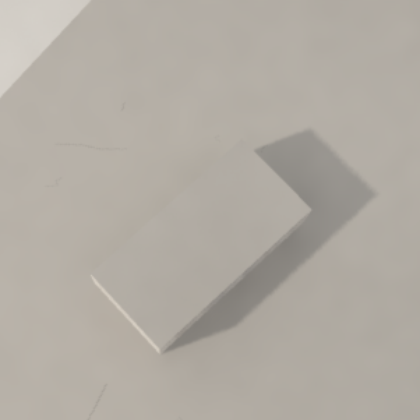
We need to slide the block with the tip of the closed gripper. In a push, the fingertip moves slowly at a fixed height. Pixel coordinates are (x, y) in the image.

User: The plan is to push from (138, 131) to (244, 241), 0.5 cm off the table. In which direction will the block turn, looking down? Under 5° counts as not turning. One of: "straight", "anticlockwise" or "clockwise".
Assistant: clockwise
